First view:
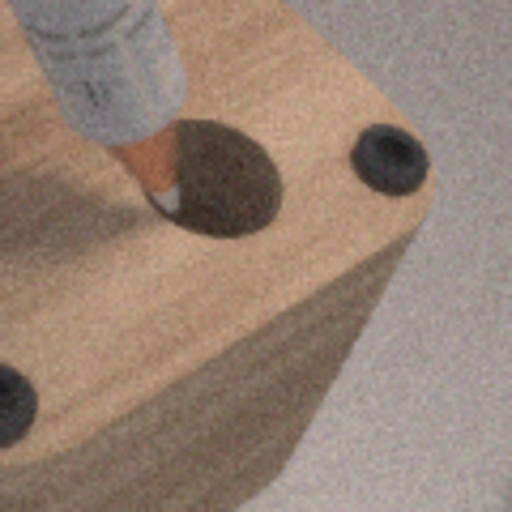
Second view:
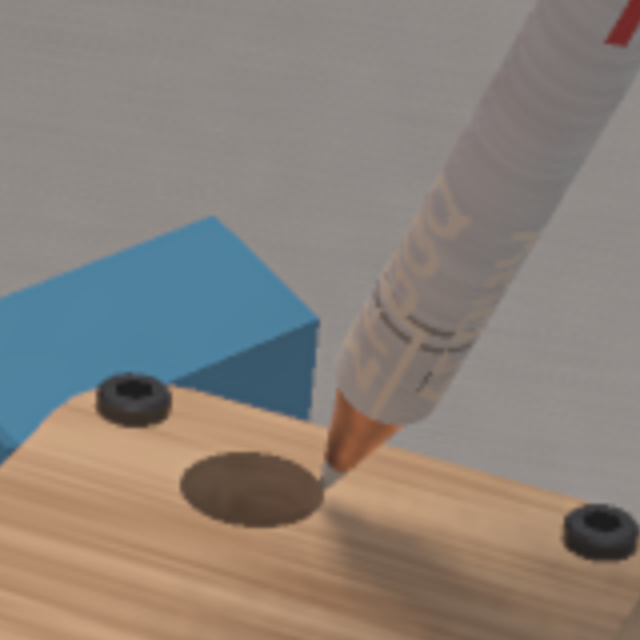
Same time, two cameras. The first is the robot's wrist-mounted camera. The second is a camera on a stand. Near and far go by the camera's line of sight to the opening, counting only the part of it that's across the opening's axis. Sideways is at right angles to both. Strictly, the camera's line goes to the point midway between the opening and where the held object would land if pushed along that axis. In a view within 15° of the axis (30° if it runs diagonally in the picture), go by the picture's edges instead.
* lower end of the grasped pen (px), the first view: (171, 206)
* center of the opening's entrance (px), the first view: (209, 177)
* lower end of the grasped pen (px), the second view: (324, 484)
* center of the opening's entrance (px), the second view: (252, 489)
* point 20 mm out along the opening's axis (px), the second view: (272, 273)
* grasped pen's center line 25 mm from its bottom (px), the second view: (433, 299)
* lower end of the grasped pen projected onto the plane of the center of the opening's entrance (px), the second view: (323, 501)
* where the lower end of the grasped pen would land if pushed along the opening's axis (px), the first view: (166, 219)

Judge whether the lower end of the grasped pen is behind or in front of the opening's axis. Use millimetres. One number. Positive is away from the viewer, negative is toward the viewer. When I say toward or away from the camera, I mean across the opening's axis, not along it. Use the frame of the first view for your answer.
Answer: -5.6

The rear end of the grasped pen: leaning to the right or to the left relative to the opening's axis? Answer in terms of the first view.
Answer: left

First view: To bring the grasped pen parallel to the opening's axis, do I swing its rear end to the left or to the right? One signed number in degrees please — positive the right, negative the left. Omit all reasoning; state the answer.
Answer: 23

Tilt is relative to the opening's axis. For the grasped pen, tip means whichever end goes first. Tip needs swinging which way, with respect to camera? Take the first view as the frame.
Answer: Toward the camera.

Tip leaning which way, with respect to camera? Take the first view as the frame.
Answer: Away from the camera.
